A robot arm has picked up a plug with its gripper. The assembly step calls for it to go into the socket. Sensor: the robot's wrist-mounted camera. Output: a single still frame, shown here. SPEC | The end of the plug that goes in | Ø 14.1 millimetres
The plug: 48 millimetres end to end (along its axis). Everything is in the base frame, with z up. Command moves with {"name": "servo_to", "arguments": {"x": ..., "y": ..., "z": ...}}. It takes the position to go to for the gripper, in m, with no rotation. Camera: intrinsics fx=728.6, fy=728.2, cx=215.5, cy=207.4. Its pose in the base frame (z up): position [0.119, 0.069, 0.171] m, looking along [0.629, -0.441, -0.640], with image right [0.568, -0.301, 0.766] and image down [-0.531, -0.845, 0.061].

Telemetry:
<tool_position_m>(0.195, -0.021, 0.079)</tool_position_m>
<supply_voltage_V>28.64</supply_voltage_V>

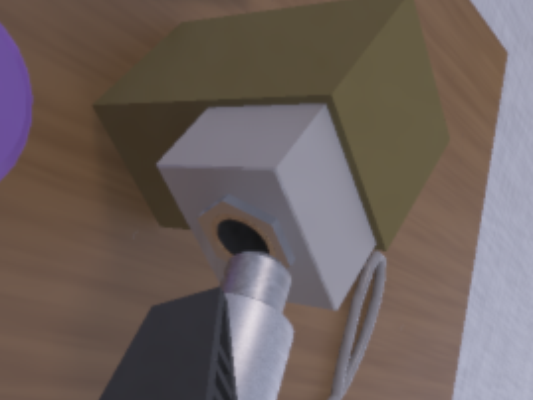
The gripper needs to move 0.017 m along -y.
{"name": "servo_to", "arguments": {"x": 0.195, "y": -0.038, "z": 0.079}}
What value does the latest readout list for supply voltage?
28.64 V
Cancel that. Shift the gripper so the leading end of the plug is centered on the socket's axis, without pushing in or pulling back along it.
{"name": "servo_to", "arguments": {"x": 0.196, "y": -0.027, "z": 0.063}}
